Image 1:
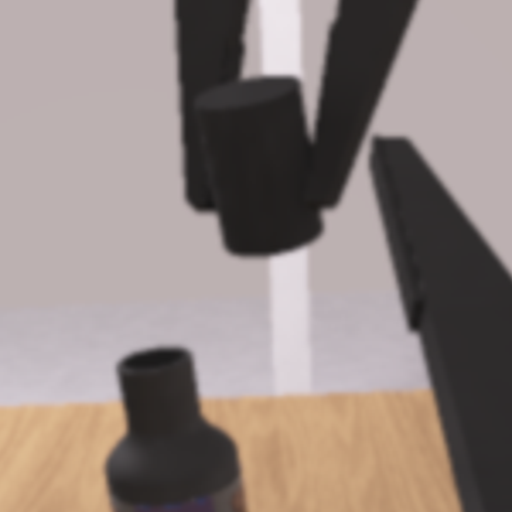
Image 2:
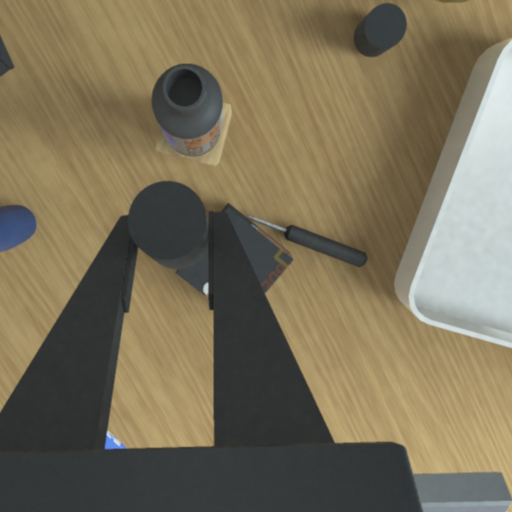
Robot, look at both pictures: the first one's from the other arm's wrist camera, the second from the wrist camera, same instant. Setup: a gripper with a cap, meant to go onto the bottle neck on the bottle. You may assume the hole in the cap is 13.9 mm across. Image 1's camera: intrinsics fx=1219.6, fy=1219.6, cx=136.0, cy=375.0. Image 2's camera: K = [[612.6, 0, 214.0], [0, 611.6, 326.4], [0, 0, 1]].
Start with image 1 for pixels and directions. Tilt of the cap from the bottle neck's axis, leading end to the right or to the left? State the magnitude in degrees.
right, 3 deg
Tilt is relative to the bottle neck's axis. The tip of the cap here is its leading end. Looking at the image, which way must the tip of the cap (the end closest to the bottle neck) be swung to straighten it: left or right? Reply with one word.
left
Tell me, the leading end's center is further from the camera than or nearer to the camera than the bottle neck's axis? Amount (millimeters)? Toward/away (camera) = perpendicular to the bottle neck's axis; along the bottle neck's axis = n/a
further, 35 mm
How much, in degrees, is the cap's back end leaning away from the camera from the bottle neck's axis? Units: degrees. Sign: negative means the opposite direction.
-8
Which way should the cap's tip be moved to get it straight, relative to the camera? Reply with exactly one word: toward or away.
toward
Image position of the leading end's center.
(273, 237)
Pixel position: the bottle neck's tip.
(153, 358)
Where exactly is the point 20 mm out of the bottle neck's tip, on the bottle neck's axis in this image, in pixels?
(133, 238)
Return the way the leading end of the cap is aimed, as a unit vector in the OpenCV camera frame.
[0.22, 0.88, 0.43]
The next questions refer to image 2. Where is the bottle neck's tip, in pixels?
(184, 87)
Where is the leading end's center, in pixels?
(177, 236)
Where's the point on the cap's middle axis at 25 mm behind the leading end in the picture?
(168, 222)
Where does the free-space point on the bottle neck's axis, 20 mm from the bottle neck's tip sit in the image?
(180, 69)
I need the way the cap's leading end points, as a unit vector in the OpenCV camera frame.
[0.03, -0.01, 1.00]
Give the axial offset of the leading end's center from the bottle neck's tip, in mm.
8 mm
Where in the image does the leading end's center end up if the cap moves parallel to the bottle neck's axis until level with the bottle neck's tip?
(179, 235)
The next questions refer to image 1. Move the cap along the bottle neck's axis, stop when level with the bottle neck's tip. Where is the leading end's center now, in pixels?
(279, 281)
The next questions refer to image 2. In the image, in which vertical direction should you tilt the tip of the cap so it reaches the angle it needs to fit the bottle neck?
Up
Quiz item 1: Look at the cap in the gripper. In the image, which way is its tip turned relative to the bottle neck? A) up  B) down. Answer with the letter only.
B
